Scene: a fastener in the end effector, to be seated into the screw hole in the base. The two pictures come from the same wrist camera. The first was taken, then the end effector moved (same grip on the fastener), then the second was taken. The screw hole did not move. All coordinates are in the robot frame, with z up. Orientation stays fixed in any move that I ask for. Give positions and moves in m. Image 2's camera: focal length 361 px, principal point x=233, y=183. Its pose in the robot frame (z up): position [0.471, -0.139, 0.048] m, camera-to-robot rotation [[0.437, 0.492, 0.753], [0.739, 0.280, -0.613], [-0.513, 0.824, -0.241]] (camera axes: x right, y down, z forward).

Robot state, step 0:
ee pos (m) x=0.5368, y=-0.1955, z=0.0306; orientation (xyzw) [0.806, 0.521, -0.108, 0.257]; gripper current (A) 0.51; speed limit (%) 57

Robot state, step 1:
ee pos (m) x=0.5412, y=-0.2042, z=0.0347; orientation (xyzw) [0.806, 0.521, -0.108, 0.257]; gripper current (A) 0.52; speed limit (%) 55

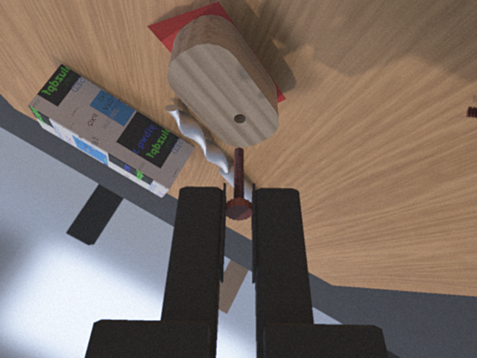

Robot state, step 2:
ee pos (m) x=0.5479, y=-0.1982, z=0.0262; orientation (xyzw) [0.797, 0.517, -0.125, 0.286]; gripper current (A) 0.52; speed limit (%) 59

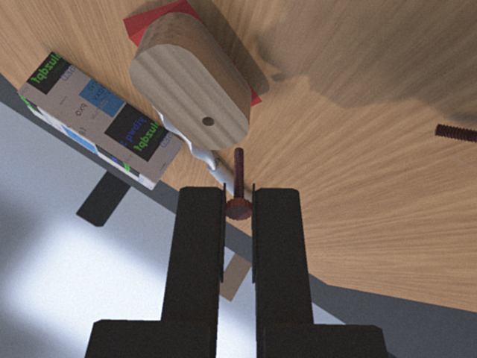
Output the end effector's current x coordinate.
0.5479 m

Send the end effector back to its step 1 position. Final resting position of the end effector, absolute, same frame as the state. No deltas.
x=0.5412, y=-0.2042, z=0.0347
